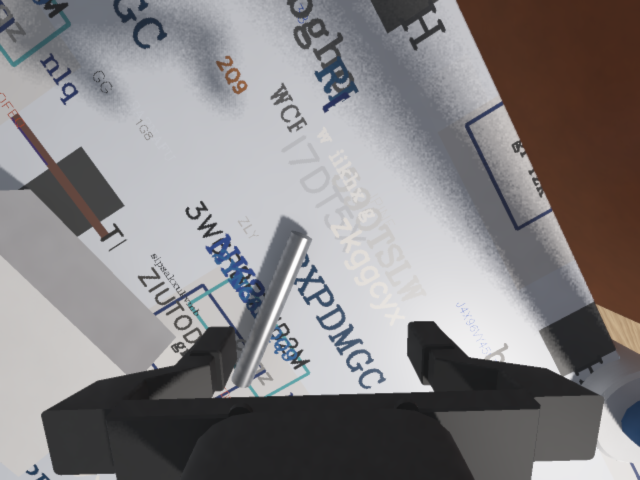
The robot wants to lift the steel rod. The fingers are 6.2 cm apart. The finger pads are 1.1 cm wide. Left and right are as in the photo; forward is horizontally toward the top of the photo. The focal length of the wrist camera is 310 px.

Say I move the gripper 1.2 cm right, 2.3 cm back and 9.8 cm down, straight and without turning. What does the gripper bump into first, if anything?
Nothing

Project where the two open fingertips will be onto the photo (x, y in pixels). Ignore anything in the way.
[292, 300] and [382, 297]

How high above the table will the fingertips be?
4.0 cm

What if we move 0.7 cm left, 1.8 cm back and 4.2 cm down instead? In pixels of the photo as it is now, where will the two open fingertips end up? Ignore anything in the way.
[245, 333] and [367, 330]

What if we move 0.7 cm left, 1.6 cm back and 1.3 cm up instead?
[208, 408] and [394, 402]
